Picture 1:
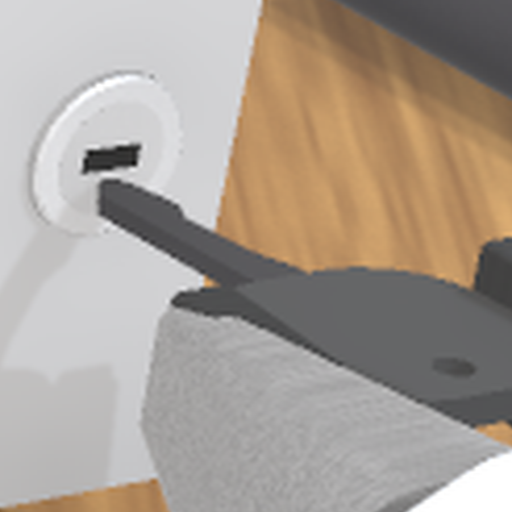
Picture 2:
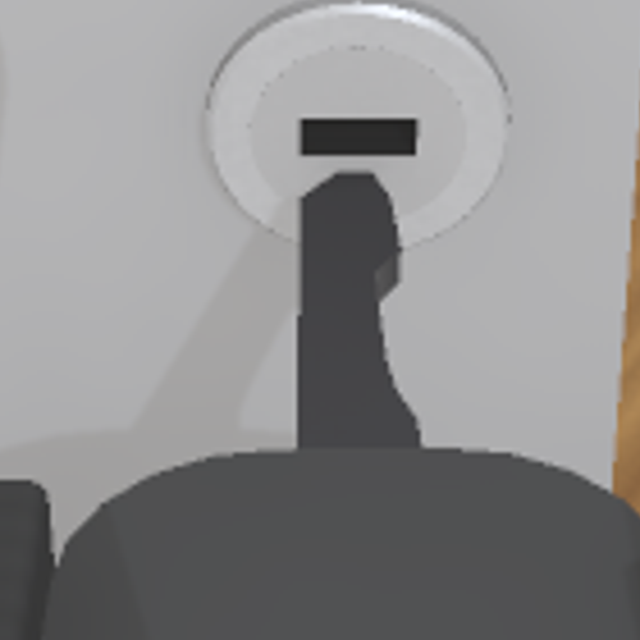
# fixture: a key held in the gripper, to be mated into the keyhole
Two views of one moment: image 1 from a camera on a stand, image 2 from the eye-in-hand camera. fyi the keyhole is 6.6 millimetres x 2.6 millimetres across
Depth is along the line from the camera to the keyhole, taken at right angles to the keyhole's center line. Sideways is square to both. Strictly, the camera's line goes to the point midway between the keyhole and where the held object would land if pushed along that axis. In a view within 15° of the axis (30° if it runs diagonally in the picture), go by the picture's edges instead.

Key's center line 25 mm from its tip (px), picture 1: x=271, y=282
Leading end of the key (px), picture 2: x=355, y=186
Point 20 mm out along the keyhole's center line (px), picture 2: x=357, y=369
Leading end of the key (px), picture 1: x=105, y=189
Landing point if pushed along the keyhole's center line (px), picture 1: x=104, y=188
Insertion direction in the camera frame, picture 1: [-0.42, -0.45, 0.79]
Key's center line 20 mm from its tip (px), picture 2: x=359, y=388

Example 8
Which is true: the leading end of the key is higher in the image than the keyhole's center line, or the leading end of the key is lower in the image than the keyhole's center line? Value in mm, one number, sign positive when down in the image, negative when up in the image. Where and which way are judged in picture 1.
2.7

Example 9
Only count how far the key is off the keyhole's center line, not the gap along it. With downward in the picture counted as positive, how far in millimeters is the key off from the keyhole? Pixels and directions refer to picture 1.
+2.7 mm
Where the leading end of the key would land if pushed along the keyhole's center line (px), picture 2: x=355, y=183
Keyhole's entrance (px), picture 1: x=111, y=158

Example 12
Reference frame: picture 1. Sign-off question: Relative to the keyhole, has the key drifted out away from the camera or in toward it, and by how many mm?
Out away from the camera, 1.7 mm

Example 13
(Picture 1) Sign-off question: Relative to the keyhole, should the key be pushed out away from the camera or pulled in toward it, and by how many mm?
In toward the camera, 1.7 mm
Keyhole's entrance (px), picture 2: x=358, y=137

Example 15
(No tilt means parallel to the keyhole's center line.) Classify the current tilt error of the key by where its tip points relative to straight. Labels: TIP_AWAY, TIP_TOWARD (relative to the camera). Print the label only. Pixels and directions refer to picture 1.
TIP_AWAY

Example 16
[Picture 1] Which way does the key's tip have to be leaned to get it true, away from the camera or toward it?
Toward
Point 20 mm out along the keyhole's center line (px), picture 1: x=237, y=251

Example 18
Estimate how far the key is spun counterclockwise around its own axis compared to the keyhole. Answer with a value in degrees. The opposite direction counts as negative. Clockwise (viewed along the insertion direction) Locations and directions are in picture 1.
0

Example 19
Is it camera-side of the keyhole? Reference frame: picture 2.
No.

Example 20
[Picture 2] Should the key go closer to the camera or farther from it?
Closer
